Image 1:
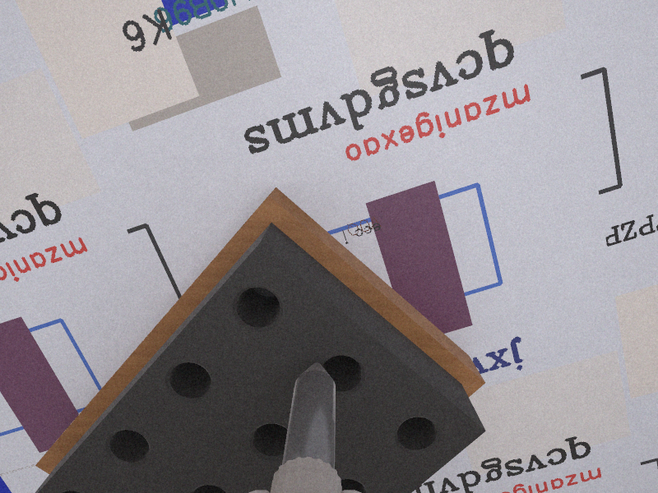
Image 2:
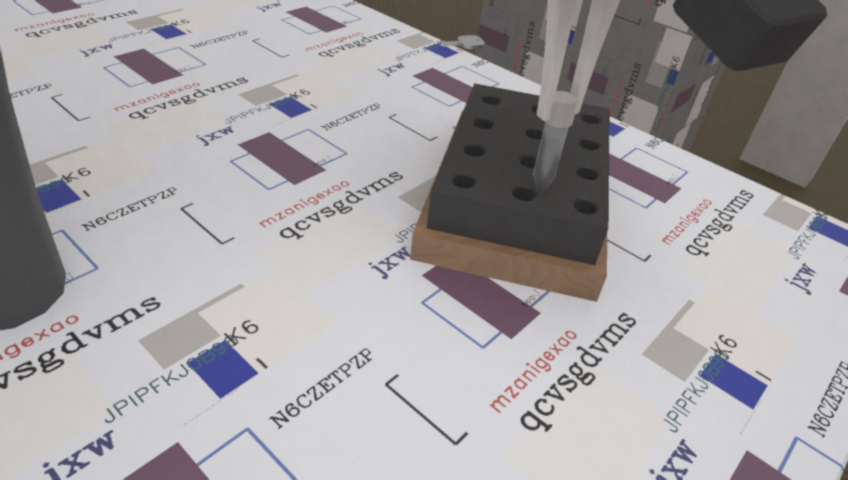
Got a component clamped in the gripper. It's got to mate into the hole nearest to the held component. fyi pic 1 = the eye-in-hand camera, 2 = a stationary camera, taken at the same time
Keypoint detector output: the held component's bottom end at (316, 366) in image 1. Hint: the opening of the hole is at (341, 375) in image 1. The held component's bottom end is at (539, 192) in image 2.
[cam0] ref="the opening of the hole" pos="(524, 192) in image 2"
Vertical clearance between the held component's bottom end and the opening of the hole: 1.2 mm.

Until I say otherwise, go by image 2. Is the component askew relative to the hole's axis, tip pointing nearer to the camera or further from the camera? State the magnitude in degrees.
Nearer, 2 degrees

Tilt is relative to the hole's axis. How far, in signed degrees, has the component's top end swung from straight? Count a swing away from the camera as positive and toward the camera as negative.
+2°

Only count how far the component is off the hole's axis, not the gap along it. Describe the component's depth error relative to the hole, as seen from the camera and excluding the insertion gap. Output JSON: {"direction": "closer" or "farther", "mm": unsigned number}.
{"direction": "farther", "mm": 2.9}

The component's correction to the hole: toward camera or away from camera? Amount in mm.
Toward camera, 2.9 mm.
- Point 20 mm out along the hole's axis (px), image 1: (343, 412)
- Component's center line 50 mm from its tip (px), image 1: (306, 487)
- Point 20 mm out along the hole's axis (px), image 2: (530, 166)
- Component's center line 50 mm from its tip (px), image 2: (558, 119)
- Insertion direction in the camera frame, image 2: [-0.09, 0.76, 0.65]
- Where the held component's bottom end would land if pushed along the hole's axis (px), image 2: (539, 193)
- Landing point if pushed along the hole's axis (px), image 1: (316, 364)
